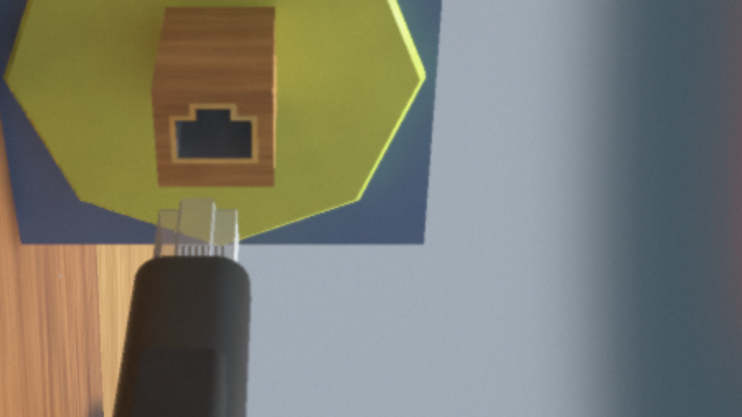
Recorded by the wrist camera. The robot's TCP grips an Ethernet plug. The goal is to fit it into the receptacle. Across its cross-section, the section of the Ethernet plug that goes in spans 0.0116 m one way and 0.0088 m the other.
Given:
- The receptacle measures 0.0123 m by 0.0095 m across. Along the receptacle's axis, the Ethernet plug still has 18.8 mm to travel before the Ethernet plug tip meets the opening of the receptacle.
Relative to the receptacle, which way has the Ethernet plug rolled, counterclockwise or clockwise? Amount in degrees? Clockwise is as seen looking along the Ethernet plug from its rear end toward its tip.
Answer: 0.0°
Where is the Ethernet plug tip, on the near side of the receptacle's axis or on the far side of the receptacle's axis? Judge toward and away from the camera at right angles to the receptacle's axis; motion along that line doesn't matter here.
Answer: Far side
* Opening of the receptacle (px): (214,139)
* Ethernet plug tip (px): (199,226)
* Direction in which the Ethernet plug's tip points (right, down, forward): [0.01, -0.59, 0.81]
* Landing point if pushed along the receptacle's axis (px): (206,158)
